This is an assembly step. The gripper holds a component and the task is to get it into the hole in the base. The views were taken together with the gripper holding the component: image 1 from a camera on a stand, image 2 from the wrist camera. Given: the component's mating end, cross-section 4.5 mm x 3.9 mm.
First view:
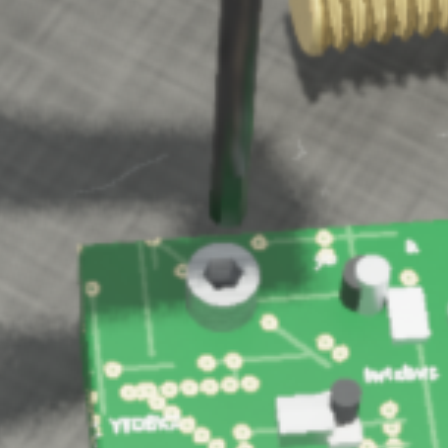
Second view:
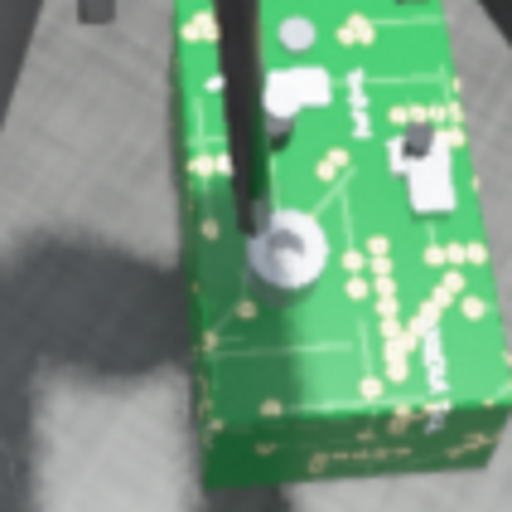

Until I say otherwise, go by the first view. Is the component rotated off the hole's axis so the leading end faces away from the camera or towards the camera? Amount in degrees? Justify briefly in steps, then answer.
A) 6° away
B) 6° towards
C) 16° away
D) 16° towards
Leading end at x=227, y=216
30 mm back along its center line: x=238, y=44
If it were straight, that would be at x=240, y=66
The difference has a component of 22.6 px away from the camera
At about 7.61 px/mm, that's 22.6 / 7.61 = 3.0 mm
Its upper end leans asin(3.0 / 30) = 6° that way, so its leading end points towards the camera
Final answer: B

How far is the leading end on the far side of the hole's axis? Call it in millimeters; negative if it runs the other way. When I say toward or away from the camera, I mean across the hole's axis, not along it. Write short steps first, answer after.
The first view: leading end at x=227, y=216, hole at x=223, y=273
The second view: leading end at x=254, y=220, hole at x=286, y=248
Let g be the gap along the axis, d the offset away from the first view's camera, and s the offset to the right in the first view
s ≈ -0.1 mm
In the first view it looks 6.8 mm out along the axis: 0.52 g + 0.85 d = 6.8
In the second view it looks -4.1 mm across the axis (right is positive): -0.99 d - 0.11 s = -4.1
Solving: g = 6.3 mm, d = 4.2 mm
Final answer: 4.2
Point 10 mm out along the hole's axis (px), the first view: x=226, y=229
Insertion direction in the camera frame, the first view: [-0.03, 0.44, 0.90]
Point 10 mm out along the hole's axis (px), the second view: x=293, y=210
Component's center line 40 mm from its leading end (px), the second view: x=239, y=42
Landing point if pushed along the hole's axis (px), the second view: x=250, y=244
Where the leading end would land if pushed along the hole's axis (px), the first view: x=225, y=244
